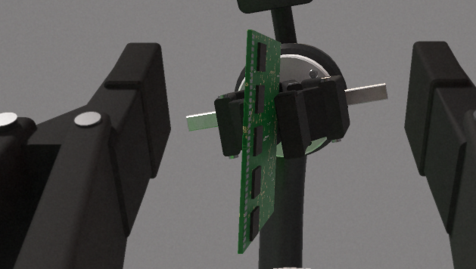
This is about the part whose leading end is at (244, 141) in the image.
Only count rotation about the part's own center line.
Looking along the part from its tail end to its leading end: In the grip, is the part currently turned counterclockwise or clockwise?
counterclockwise
